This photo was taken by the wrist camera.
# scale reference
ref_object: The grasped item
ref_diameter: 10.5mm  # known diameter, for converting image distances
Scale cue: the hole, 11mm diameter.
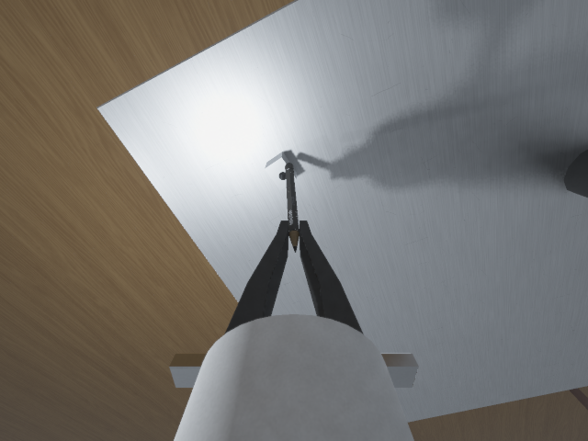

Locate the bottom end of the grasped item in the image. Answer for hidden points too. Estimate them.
(289, 166)

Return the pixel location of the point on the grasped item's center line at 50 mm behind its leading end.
(290, 188)

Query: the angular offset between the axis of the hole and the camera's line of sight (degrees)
17°

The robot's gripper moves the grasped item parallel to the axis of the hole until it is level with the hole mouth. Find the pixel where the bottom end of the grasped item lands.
(289, 164)

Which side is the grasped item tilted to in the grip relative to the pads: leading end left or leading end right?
left

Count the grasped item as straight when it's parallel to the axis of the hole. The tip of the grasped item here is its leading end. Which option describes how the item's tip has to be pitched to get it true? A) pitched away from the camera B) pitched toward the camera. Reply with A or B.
A

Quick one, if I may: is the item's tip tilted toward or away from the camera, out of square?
Toward

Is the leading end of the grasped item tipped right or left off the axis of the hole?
left

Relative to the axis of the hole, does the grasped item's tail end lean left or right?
right

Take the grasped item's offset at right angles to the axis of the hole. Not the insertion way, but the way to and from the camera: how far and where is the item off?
15 mm too close to the camera
